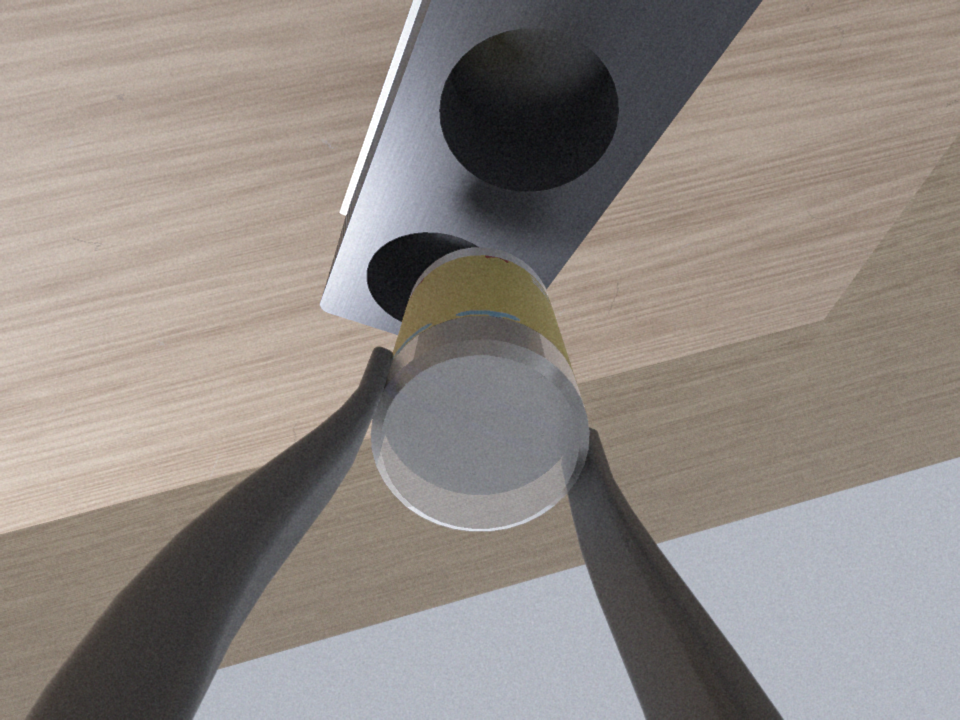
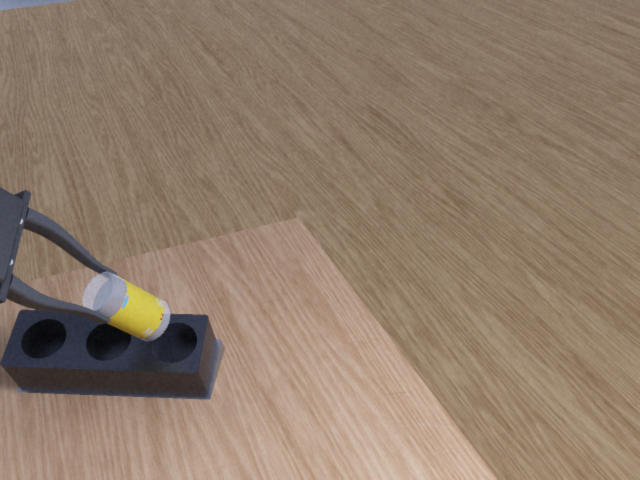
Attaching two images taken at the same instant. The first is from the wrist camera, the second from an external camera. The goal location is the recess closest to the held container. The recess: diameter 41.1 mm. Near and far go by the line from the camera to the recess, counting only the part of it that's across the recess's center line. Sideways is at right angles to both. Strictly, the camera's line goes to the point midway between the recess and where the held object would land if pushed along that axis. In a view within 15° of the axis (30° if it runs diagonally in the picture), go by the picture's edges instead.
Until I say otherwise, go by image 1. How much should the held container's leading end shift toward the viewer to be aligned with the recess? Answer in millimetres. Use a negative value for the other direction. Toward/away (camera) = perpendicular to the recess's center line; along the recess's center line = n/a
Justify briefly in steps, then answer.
Image 1: leading end at (479, 316), recess at (435, 285)
Image 2: leading end at (155, 321), recess at (174, 342)
Let g be the gap along the axis, d the offset away from image 1's camera, and s the offset to the right in image 1
s ≈ 13.2 mm
In image 1 it looks 6.1 mm out along the axis: 0.71 g + 0.7 d - 0.03 s = 6.1
In image 2 it looks -7.7 mm across the axis (right is positive): 0.97 d + 0.23 s = -7.7
Solving: g = 20.1 mm, d = -11.1 mm
Final answer: -11.1
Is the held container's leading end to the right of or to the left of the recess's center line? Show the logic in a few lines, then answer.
Leading end at (479, 316), recess at (435, 285)
Gap along the axis ≈ 20.0 mm
Pushed straight in, it lands at (483, 264)
Its miss has a component of 45.5 px to the right
Scale that way ≈ 3.45 px/mm
Offset = 45.5 / 3.45 = 13.2 mm
Final answer: Right
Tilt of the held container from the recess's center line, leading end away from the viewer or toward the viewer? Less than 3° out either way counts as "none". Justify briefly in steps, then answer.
If it were straight, the held container would be seen about 48° from end-on
It's seen about 19° from end-on
Its back end leans 48 - 19 = 29° toward the viewer, so its leading end points away from the viewer
Final answer: Away
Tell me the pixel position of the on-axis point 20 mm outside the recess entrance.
(427, 337)
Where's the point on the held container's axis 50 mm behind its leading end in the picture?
(479, 398)
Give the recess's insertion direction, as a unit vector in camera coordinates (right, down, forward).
[0.06, -0.78, 0.63]
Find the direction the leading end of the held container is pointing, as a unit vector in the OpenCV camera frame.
[0.00, -0.39, 0.92]
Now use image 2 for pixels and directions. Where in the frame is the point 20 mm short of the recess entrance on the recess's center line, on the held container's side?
(169, 331)
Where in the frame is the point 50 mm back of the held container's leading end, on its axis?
(114, 300)
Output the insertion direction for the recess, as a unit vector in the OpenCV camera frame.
[0.06, 0.60, 0.79]
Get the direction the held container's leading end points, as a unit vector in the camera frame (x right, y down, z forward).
[0.52, 0.43, 0.74]
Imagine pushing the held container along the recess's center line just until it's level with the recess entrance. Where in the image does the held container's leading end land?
(160, 332)
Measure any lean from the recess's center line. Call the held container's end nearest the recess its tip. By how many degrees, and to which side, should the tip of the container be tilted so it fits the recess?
28° to the left
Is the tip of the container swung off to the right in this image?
Yes.
